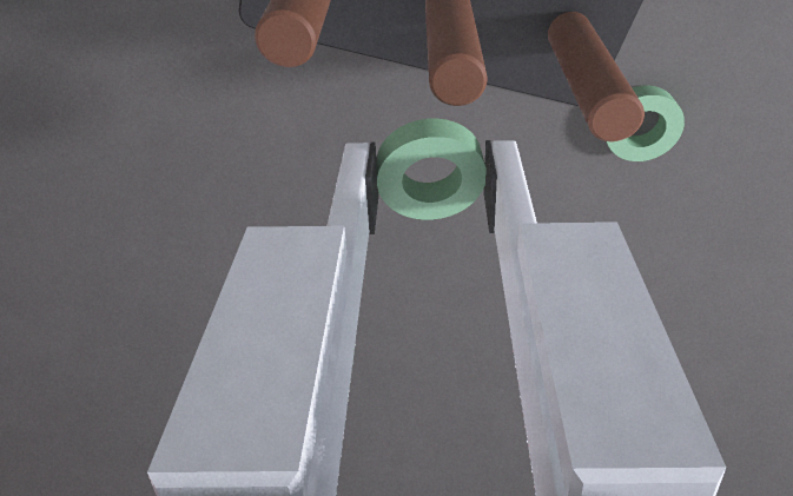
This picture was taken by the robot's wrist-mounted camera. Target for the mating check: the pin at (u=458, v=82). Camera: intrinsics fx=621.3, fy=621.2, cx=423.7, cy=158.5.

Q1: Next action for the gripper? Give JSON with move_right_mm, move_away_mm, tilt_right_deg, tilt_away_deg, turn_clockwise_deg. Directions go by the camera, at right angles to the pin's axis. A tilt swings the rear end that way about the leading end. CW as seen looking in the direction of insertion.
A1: {"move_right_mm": 7.7, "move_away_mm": -18.2, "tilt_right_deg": -4, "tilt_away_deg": -6, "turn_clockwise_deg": 0}
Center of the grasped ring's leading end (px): (429, 160)
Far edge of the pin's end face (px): (459, 104)
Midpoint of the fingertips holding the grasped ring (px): (430, 168)
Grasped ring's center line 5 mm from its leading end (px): (431, 175)
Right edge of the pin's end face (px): (483, 80)
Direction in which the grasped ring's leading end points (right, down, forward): [-0.09, -0.64, 0.77]
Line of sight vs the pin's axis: 26.9 deg
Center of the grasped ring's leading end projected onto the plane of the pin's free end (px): (429, 156)
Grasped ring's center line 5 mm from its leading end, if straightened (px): (429, 173)
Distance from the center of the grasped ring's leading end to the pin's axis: 19.7 mm
